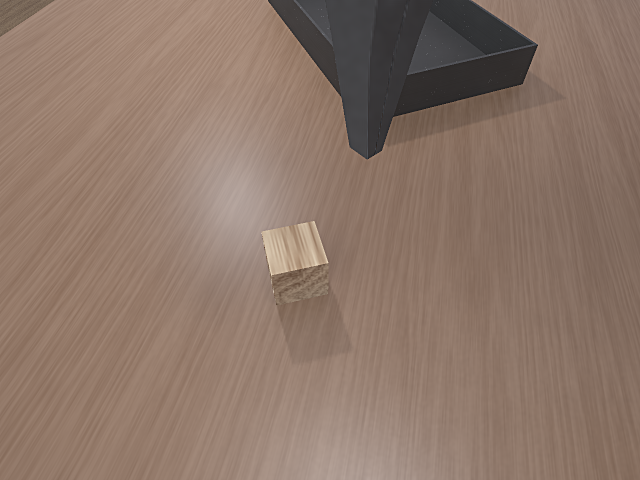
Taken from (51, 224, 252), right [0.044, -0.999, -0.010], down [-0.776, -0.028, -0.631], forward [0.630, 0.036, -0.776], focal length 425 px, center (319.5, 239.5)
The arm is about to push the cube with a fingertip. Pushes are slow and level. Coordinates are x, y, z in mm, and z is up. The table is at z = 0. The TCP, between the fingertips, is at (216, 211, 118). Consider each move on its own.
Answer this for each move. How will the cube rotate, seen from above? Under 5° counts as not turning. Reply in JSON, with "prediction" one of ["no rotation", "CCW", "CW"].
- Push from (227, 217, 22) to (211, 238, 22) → {"prediction": "CW"}
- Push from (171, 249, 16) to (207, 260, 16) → {"prediction": "CW"}
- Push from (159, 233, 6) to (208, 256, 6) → {"prediction": "CW"}
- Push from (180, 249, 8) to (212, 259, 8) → {"prediction": "CW"}
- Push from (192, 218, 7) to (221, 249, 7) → {"prediction": "CCW"}
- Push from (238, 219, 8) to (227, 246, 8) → {"prediction": "CCW"}
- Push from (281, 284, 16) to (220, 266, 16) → {"prediction": "CCW"}
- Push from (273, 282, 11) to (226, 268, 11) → {"prediction": "CCW"}
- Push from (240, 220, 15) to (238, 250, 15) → {"prediction": "CCW"}
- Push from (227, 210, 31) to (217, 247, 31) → {"prediction": "CW"}
